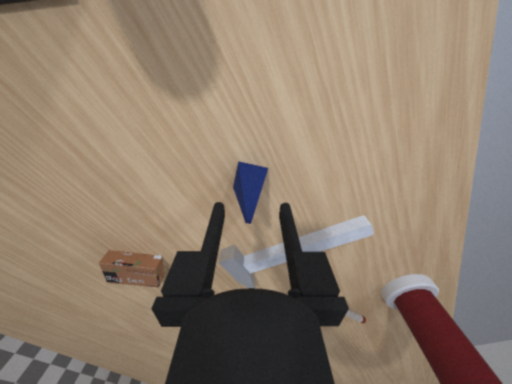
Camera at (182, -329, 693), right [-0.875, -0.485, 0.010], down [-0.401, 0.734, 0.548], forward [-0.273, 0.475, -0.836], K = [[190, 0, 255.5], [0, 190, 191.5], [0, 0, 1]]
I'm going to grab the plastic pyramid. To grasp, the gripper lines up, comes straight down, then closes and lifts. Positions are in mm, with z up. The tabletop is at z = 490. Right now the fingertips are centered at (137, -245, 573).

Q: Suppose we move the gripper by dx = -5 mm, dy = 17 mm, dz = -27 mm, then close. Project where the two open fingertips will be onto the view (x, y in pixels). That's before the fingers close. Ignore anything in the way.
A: (225, 205) and (270, 206)

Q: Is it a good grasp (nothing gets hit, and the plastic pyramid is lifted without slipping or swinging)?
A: Yes.
